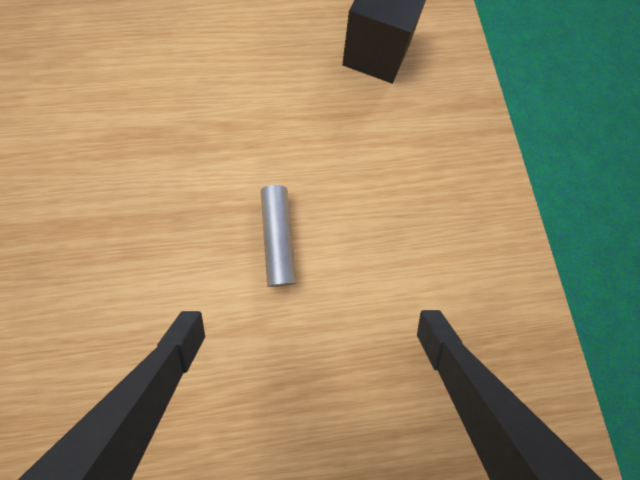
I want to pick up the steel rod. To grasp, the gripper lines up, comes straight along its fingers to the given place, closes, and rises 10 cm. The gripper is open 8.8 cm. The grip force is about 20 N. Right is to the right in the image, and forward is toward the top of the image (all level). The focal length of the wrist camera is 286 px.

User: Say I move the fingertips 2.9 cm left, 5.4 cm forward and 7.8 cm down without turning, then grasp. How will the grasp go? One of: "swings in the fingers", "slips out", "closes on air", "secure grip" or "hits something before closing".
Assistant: secure grip

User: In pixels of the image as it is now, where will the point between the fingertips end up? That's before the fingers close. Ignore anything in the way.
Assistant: (272, 240)

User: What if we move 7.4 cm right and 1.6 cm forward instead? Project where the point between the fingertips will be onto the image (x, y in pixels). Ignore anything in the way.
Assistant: (484, 283)
